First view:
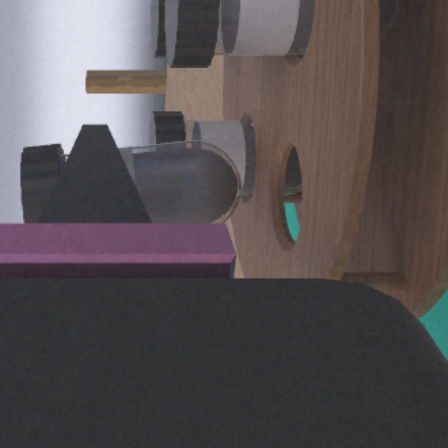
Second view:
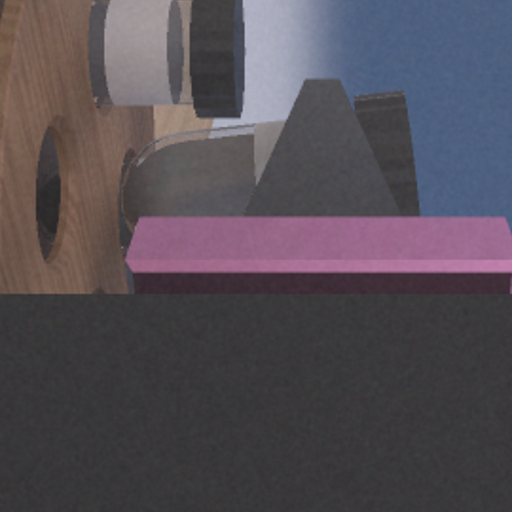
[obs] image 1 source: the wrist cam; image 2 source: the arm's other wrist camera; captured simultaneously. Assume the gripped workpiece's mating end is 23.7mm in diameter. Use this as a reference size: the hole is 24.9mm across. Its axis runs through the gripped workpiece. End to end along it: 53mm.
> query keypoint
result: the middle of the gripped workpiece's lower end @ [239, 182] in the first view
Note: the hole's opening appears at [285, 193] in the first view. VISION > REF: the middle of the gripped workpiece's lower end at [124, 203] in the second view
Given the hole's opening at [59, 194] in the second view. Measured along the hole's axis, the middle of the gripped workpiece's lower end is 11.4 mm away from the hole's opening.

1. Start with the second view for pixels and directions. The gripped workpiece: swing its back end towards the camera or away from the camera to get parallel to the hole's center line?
away
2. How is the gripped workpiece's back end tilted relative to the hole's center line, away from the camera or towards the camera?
towards
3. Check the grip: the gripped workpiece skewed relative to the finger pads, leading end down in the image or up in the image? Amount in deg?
7 degrees down
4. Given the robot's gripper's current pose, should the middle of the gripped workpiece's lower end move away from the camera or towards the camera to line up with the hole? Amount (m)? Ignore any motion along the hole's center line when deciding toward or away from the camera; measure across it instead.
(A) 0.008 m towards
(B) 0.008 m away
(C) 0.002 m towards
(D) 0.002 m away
C
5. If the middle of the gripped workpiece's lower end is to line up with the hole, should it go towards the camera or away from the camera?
towards
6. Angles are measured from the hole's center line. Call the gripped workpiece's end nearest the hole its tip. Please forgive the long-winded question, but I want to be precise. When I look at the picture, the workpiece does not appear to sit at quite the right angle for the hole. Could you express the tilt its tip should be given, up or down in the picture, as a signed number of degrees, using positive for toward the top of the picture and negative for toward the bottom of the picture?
+6°
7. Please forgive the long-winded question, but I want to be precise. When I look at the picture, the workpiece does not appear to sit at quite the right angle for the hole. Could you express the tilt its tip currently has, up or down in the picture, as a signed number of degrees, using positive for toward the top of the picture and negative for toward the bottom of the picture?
-6°
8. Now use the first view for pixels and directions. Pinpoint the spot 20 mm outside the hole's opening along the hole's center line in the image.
[205, 193]
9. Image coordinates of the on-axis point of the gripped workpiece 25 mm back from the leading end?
[140, 192]
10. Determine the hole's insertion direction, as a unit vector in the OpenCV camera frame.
[1.00, 0.00, 0.00]
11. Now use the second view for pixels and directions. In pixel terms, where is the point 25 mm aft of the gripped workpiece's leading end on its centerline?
[258, 188]
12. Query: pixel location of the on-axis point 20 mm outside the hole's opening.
[169, 194]
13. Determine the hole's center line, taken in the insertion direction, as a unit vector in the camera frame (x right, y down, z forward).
[-1.00, 0.00, 0.00]
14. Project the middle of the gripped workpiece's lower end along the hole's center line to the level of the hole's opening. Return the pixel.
[62, 203]
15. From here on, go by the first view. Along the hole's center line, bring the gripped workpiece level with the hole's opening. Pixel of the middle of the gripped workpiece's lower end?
[284, 182]
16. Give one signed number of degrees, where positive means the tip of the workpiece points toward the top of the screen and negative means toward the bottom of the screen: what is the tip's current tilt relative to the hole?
6
